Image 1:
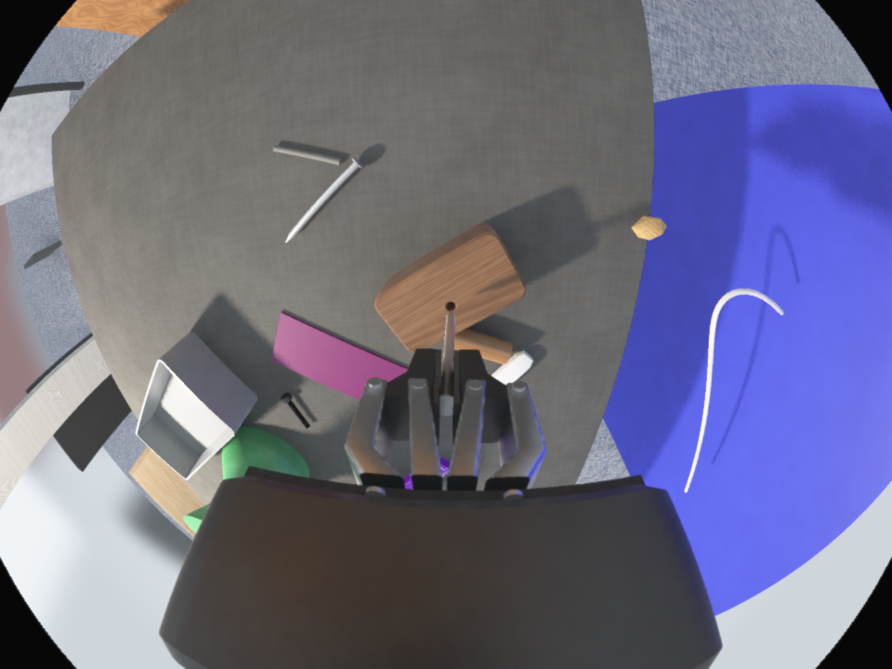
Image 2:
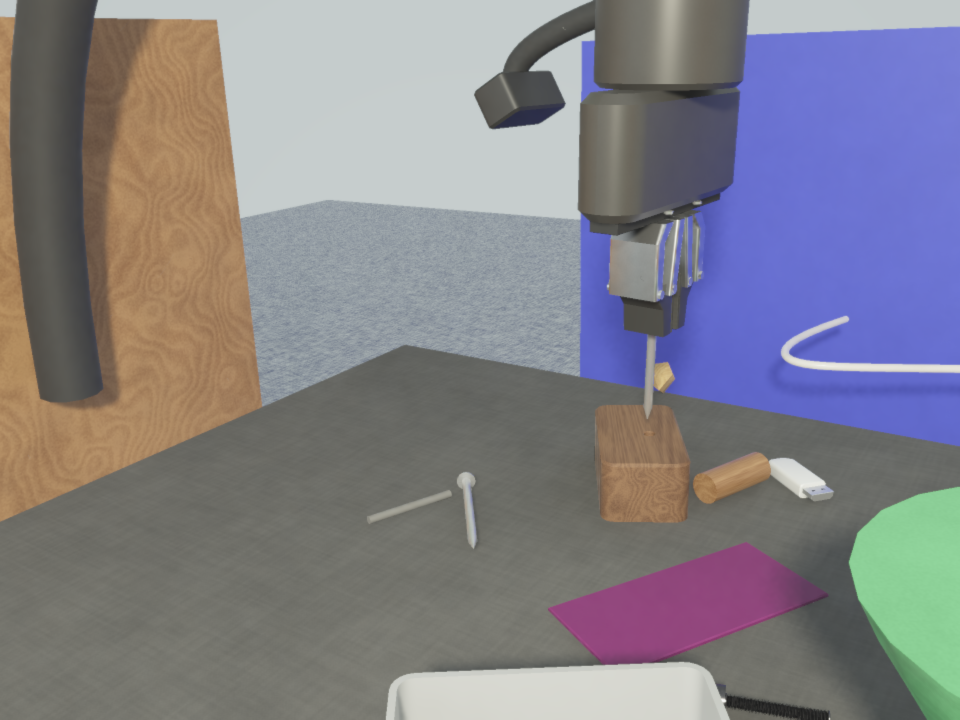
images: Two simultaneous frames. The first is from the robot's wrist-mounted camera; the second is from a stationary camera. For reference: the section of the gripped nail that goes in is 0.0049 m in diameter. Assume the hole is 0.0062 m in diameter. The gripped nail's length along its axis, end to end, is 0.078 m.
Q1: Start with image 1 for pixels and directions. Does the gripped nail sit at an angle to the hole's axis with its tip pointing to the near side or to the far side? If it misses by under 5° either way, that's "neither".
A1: neither
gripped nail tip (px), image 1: [451, 310]
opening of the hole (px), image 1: [451, 306]
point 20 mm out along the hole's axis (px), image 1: [451, 321]
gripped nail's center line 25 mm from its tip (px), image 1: [449, 332]
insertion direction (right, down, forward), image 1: [0.02, -0.49, 0.87]
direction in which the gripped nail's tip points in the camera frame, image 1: [0.04, -0.52, 0.85]
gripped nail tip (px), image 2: [647, 418]
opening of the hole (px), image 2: [649, 433]
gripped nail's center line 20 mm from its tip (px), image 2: [649, 386]
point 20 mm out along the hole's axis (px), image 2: [650, 401]
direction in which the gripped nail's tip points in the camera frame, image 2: [0.01, 0.93, 0.36]
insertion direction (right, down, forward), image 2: [0.03, 0.95, 0.32]
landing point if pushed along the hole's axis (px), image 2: [646, 433]
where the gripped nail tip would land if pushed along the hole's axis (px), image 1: [451, 304]
